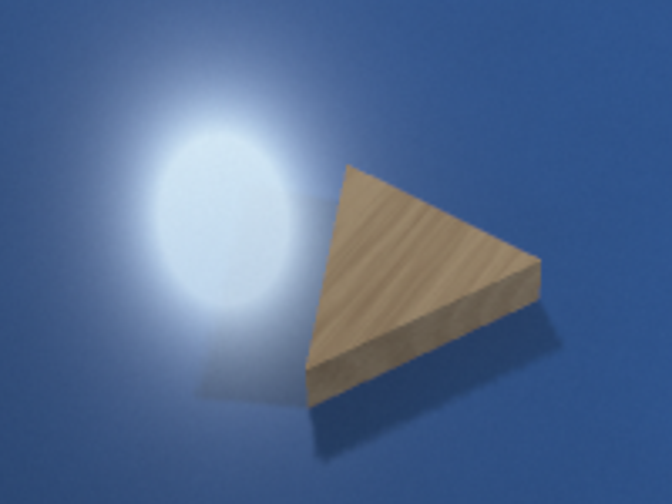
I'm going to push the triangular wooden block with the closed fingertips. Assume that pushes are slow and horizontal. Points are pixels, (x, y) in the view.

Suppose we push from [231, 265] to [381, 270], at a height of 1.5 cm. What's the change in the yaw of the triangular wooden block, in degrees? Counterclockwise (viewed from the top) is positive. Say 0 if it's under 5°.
0
